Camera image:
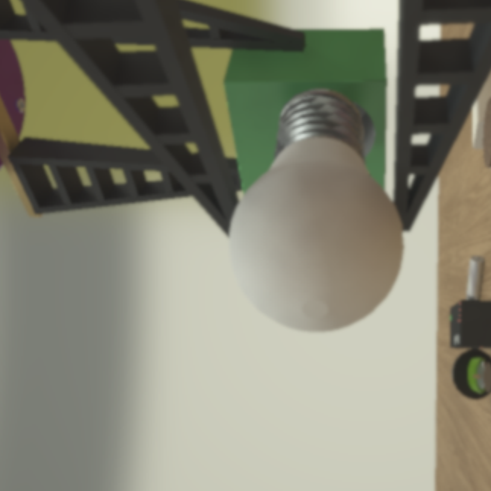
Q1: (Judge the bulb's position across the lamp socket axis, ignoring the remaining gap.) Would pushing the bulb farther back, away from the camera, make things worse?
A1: No

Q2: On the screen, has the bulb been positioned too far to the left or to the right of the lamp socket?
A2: It has been positioned too far to the left.

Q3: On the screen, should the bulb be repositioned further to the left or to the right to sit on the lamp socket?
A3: It should be repositioned further to the right.

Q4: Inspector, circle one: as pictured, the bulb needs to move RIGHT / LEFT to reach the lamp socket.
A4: Right
